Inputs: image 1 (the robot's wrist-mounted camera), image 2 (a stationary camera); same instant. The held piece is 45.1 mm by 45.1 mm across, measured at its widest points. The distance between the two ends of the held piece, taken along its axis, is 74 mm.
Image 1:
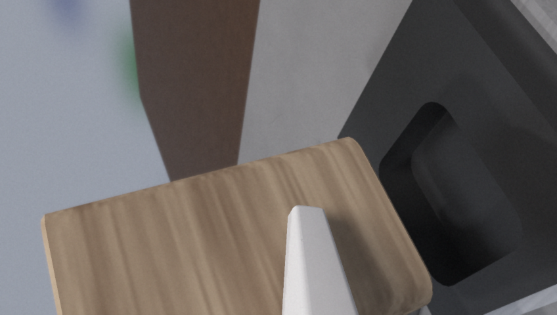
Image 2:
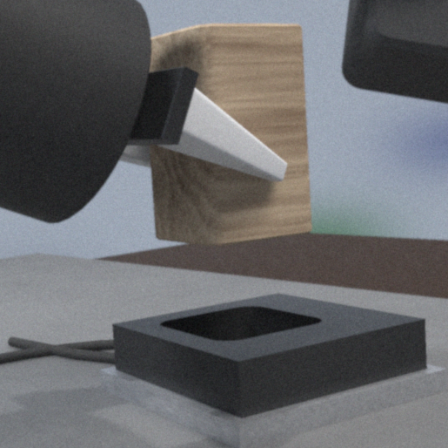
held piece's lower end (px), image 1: (360, 238)
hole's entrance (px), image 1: (437, 198)
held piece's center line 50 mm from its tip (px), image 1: (182, 300)
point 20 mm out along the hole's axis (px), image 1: (385, 215)
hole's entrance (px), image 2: (239, 322)
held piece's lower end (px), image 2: (232, 235)
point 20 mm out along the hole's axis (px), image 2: (236, 270)
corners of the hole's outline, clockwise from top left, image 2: (151, 323), (251, 304), (331, 320), (224, 343)
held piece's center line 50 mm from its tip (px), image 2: (224, 98)
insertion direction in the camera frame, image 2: [0.07, 0.99, 0.11]
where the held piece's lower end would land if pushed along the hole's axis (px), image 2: (237, 326)
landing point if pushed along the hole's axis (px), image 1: (456, 204)
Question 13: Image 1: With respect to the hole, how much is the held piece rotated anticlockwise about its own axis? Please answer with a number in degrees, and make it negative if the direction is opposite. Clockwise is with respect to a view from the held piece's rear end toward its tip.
-1
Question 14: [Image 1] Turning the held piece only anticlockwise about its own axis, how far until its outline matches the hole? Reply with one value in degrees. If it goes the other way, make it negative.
1
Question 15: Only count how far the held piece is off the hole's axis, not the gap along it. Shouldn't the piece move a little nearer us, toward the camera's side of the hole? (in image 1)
No
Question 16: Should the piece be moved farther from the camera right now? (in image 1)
Yes
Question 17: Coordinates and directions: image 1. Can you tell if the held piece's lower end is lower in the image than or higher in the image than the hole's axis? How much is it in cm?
lower, 0.37 cm
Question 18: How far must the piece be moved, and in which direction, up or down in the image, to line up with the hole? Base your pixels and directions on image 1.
3.7 mm up
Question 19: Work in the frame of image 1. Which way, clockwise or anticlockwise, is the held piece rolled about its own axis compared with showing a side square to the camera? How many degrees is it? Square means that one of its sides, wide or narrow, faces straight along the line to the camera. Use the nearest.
anticlockwise, 12°
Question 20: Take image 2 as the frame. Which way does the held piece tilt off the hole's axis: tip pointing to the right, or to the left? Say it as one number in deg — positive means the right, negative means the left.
0
